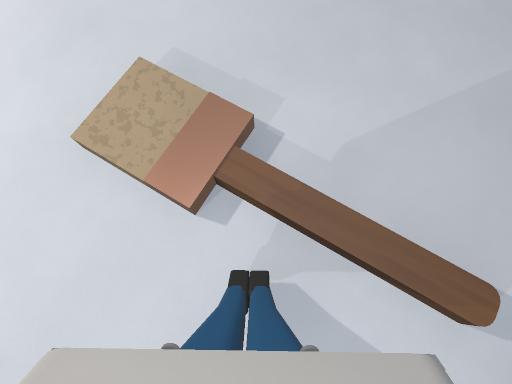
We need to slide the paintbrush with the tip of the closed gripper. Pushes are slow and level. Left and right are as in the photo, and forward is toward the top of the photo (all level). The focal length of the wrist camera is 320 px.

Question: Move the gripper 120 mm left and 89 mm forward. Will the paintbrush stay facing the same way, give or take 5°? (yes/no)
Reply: yes

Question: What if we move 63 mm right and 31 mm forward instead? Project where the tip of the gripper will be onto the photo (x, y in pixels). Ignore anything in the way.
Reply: (389, 210)
